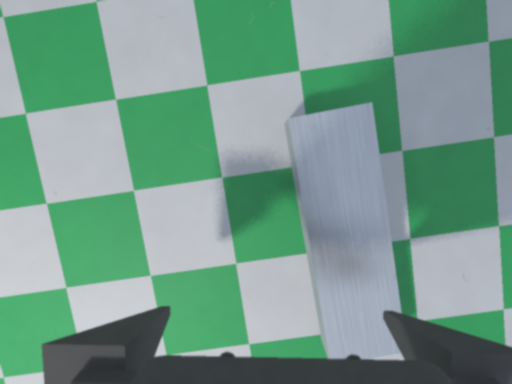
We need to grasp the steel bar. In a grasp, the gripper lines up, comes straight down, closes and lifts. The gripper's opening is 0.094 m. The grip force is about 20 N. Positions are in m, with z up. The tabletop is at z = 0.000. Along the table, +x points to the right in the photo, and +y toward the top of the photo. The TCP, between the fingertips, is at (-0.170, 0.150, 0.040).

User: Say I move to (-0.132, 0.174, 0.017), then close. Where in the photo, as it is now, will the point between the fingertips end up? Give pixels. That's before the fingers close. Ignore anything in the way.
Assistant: (348, 245)

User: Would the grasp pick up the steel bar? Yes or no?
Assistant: Yes

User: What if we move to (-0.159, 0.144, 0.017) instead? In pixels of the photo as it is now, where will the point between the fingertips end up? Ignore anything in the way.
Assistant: (294, 299)

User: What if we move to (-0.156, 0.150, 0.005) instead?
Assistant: (297, 279)

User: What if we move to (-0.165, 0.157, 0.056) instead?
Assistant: (291, 318)

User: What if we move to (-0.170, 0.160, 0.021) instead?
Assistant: (274, 273)

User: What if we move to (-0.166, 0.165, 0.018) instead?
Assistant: (282, 261)
